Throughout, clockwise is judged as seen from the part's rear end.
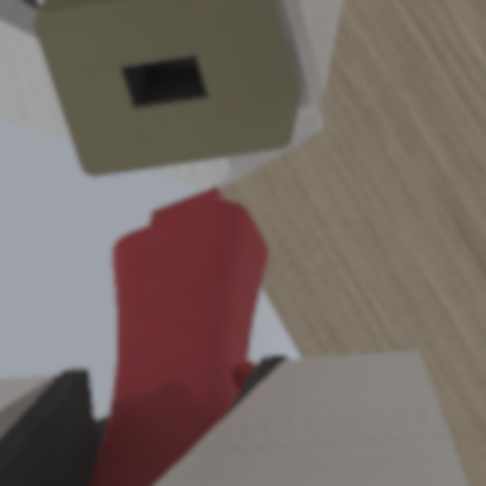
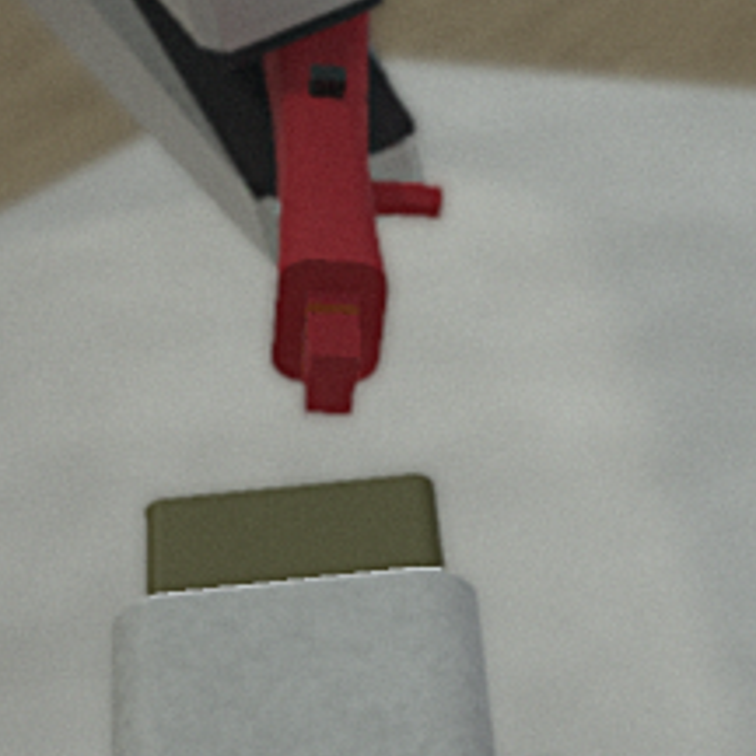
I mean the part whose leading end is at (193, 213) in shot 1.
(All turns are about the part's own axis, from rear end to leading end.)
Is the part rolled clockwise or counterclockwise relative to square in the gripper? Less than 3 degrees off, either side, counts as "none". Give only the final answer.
counterclockwise

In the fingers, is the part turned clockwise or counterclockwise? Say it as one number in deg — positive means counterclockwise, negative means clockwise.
16
